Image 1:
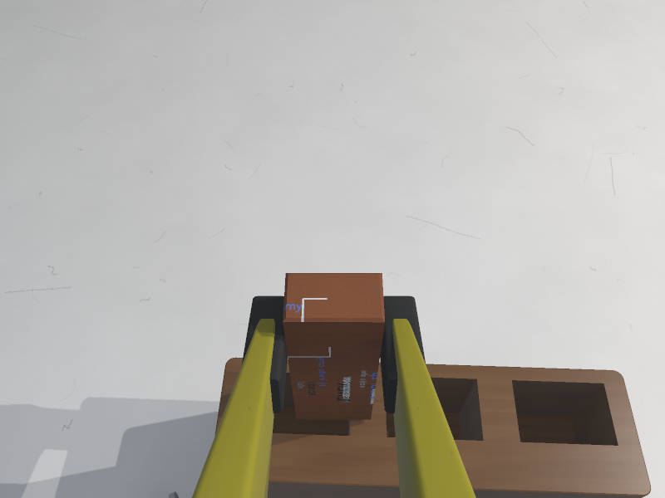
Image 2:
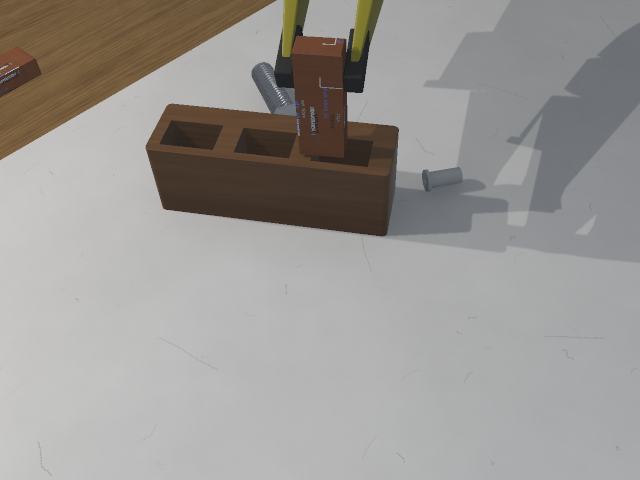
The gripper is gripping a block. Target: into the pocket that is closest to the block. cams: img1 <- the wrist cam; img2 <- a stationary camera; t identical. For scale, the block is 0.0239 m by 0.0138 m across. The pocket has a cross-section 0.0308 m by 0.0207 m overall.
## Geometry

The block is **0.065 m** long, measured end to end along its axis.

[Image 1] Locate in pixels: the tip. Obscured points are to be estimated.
(333, 399)
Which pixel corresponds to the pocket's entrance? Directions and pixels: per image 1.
(303, 402)
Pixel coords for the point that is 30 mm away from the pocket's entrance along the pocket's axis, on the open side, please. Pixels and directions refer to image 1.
(299, 366)
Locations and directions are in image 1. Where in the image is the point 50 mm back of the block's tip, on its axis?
(333, 325)
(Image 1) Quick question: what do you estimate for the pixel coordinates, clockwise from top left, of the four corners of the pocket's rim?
(260, 371), (351, 374), (349, 435), (253, 432)
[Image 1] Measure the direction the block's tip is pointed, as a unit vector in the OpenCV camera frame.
[0.00, 0.59, 0.81]
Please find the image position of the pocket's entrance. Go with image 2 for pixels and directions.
(342, 150)
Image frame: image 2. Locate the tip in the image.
(323, 148)
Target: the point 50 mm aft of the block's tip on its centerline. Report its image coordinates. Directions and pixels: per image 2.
(320, 71)
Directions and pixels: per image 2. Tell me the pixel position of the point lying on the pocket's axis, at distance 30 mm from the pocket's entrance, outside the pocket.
(341, 106)
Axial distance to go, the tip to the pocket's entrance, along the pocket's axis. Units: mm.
1.4 mm
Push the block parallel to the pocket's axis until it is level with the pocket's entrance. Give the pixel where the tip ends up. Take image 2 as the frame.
(324, 150)
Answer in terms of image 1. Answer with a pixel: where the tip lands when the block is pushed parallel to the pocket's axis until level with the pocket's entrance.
(333, 401)
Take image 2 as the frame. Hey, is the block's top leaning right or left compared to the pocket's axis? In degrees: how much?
Left, 0.3 deg
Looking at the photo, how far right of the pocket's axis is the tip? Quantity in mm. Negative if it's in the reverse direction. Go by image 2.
-9.8
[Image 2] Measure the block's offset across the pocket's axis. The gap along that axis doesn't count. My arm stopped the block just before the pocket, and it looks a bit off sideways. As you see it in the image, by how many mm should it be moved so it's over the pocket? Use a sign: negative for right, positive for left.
-9.8 mm
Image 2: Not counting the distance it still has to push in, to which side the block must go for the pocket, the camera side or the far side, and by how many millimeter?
To the camera side, 1.1 mm.
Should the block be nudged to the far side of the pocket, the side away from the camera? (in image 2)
No
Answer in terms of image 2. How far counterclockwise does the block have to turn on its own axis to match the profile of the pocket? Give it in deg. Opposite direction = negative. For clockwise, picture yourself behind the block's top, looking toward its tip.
-2.1
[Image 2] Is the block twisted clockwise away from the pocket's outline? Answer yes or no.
No
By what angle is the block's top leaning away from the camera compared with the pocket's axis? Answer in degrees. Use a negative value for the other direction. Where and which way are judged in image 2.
-1.6
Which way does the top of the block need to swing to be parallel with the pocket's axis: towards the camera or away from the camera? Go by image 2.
Away
